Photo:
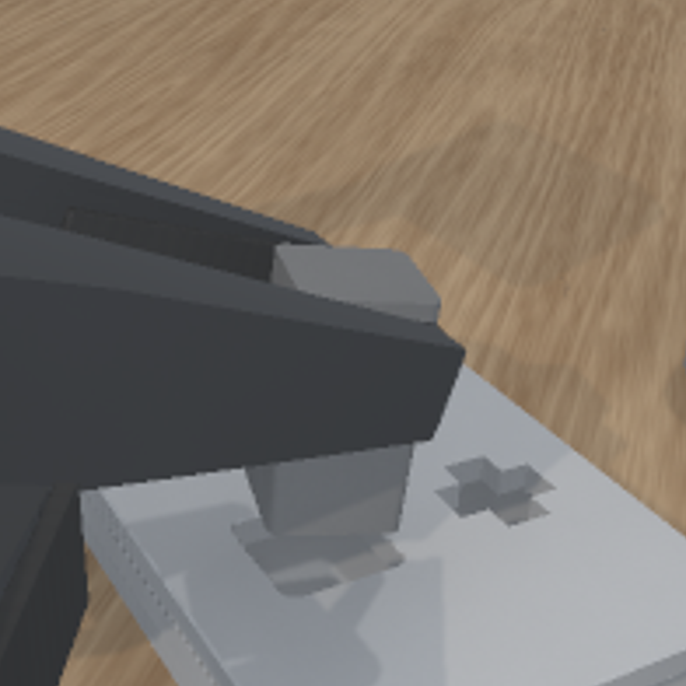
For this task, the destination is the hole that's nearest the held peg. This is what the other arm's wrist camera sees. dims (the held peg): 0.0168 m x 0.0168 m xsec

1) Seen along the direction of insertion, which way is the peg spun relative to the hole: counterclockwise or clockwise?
It's spun clockwise.
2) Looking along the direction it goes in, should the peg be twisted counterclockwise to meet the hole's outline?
Yes.
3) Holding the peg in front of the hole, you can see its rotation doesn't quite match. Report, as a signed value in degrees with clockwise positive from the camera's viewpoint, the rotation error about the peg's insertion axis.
+15 degrees
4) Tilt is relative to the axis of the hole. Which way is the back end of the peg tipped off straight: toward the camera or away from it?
The back end is tipped away from the camera.
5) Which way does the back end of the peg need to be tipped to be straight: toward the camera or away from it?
The back end needs to be tipped toward the camera.
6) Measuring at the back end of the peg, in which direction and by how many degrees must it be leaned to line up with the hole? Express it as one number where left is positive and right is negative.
+5°
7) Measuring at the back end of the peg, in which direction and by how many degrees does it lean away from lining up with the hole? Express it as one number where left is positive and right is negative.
-5°
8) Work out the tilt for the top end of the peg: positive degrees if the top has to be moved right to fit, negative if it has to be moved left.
-5°
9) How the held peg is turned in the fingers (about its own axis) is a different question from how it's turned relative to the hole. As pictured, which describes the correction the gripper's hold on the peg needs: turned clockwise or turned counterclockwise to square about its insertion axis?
It needs to be turned counterclockwise.
